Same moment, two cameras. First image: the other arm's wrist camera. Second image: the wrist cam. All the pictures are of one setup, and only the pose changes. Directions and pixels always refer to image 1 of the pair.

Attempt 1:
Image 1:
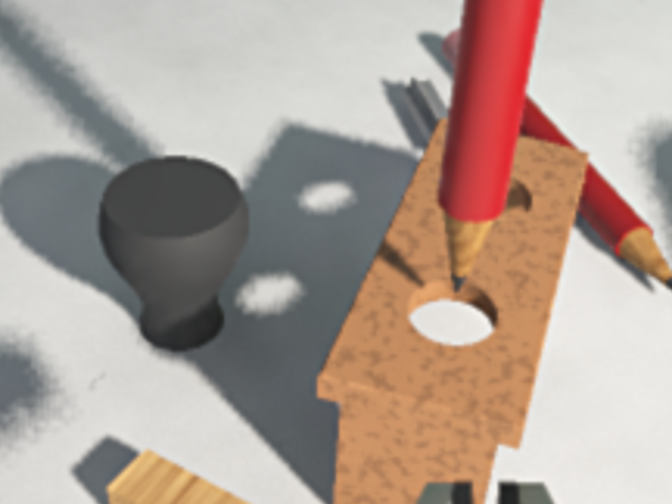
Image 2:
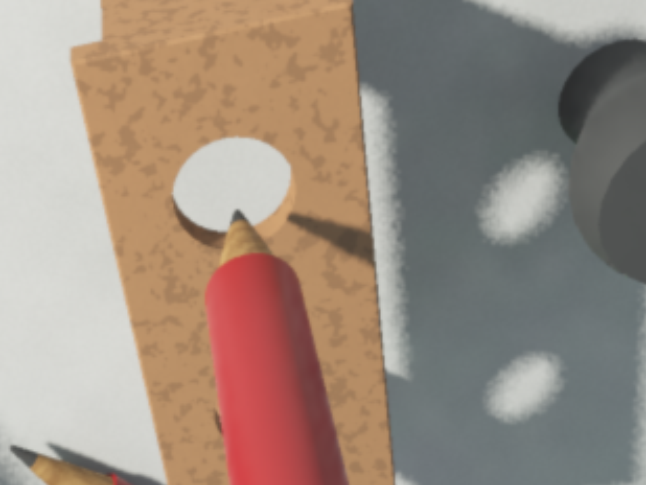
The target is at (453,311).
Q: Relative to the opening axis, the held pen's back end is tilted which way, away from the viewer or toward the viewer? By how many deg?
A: 0°
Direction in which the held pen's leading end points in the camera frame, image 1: [-0.13, 0.78, 0.61]

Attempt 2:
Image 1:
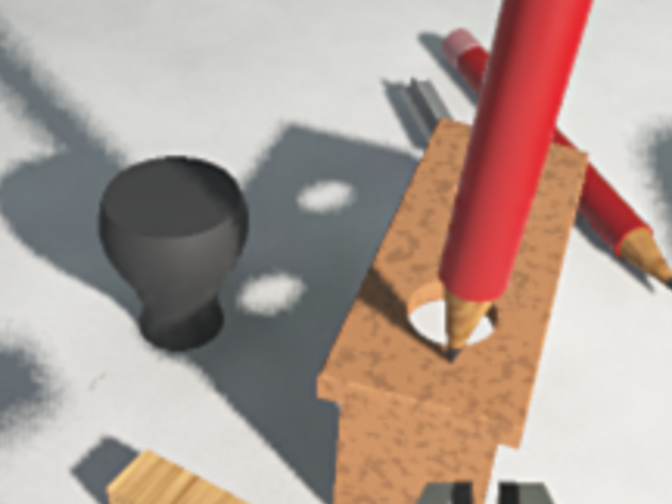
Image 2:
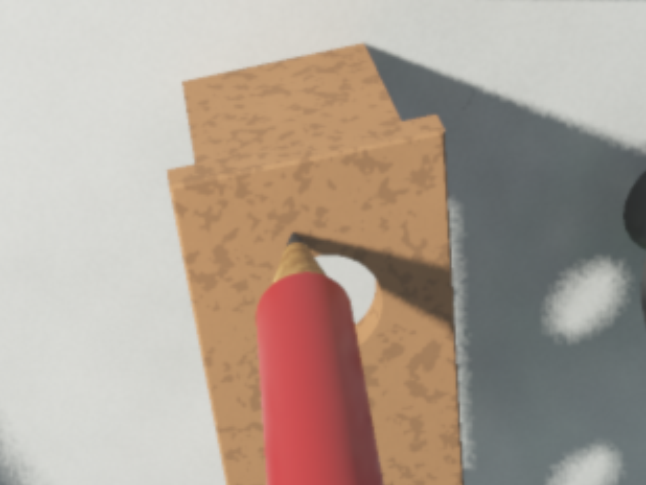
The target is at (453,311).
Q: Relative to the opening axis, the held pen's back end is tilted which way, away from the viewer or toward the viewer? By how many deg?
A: 1° toward
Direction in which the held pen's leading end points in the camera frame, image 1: [-0.20, 0.75, 0.63]

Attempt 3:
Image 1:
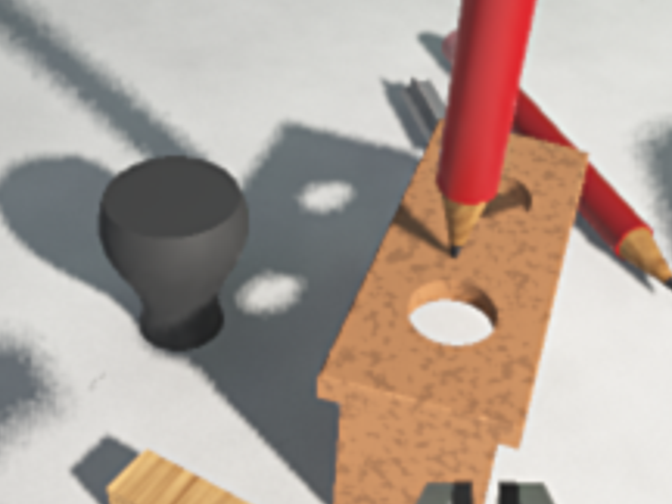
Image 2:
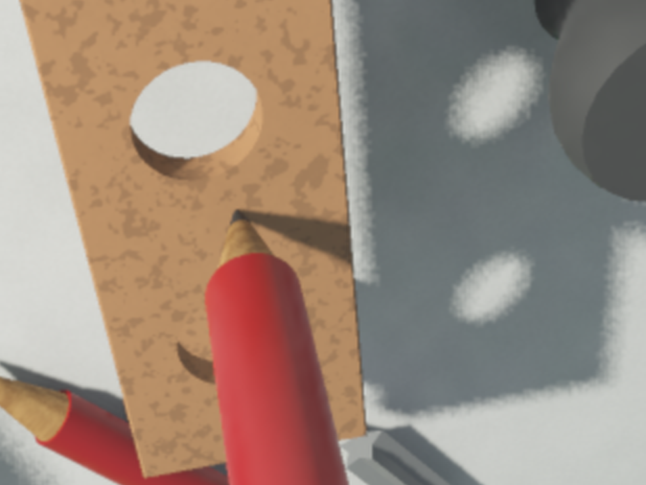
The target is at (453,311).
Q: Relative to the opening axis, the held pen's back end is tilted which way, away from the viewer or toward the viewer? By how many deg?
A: 8° toward
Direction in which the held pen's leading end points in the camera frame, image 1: [-0.13, 0.69, 0.71]

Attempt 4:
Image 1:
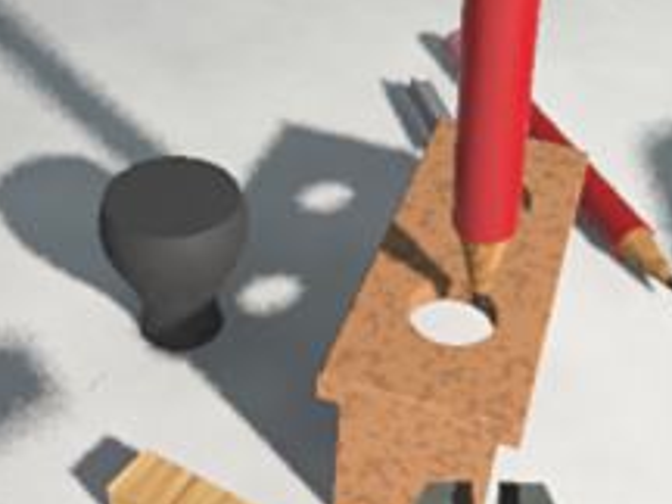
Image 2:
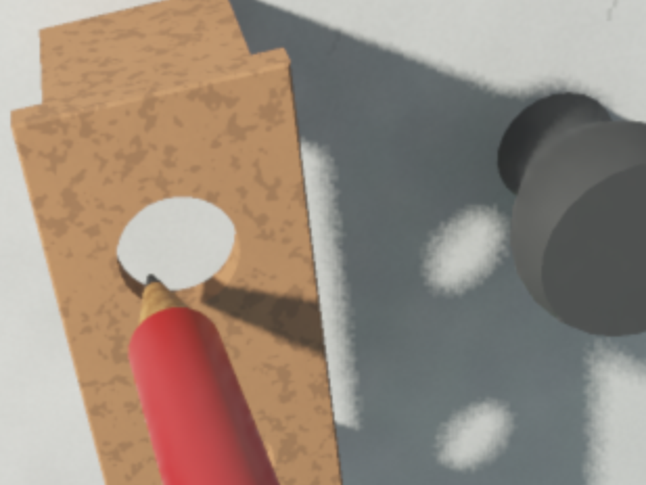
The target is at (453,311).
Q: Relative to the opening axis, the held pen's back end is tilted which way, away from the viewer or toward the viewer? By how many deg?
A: 2° toward
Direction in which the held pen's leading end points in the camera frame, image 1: [-0.06, 0.77, 0.63]
